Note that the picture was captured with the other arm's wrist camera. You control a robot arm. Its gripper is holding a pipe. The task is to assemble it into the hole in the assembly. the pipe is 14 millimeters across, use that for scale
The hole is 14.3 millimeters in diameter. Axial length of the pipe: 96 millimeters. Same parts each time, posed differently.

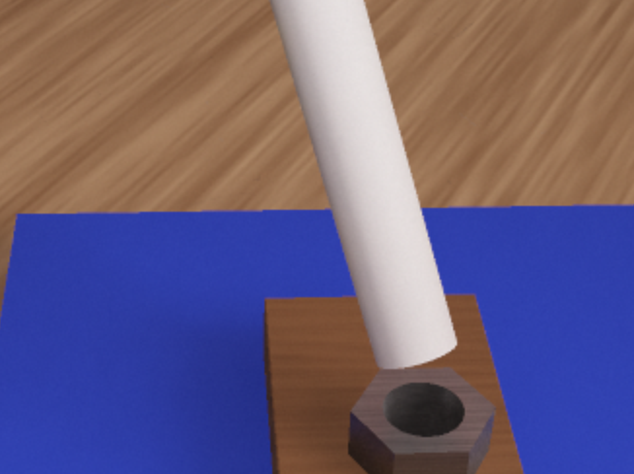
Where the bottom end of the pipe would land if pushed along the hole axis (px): (411, 403)
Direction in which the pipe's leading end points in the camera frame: [0.29, 0.91, 0.31]

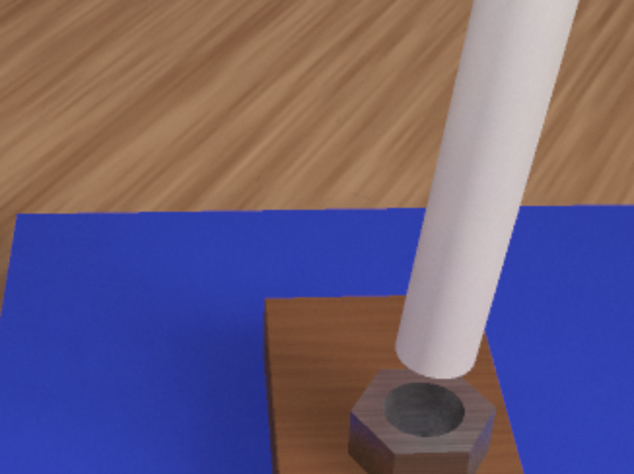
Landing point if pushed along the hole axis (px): (430, 388)
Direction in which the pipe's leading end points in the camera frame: [-0.13, 0.70, 0.71]

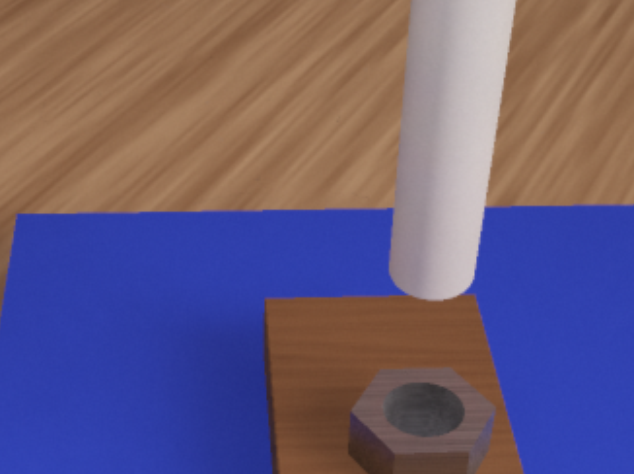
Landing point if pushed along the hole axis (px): (418, 386)
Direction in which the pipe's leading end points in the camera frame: [-0.01, 0.62, 0.78]

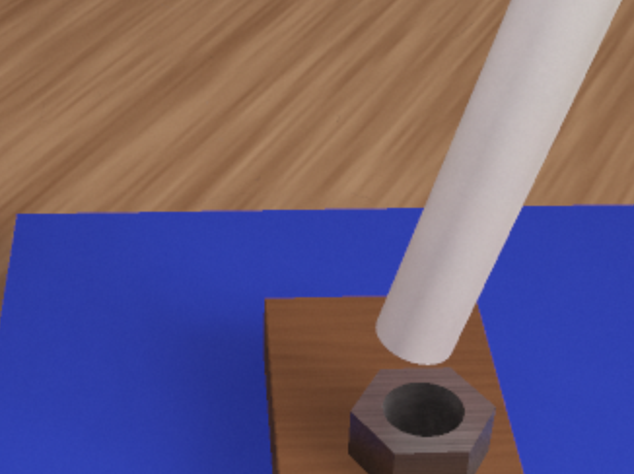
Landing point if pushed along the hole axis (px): (409, 381)
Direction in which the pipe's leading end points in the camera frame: [-0.27, 0.67, 0.69]

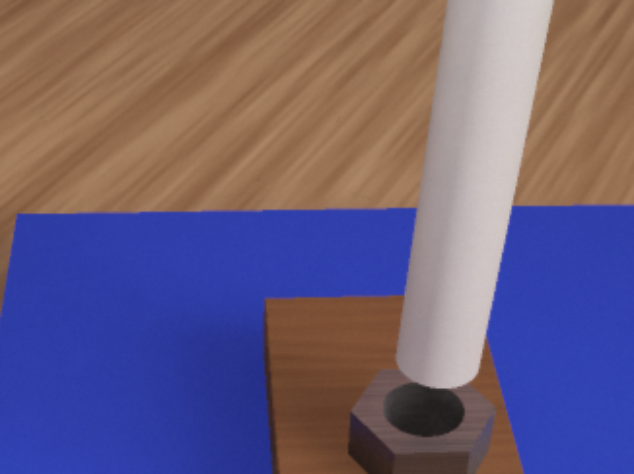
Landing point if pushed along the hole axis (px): (431, 412)
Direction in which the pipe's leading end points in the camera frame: [-0.07, 0.71, 0.70]

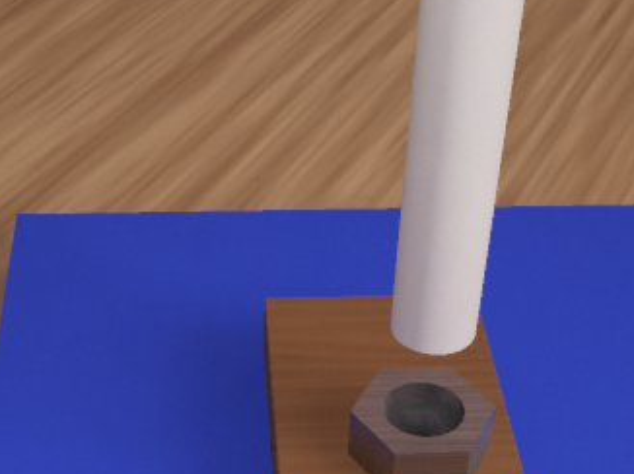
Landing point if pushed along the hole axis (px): (423, 408)
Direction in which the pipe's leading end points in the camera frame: [-0.03, 0.73, 0.69]

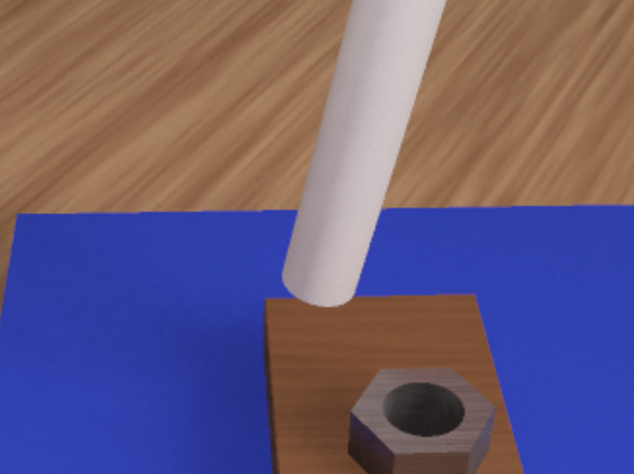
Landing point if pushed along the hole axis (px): (317, 306)
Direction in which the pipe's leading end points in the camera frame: [-0.21, 0.67, 0.72]
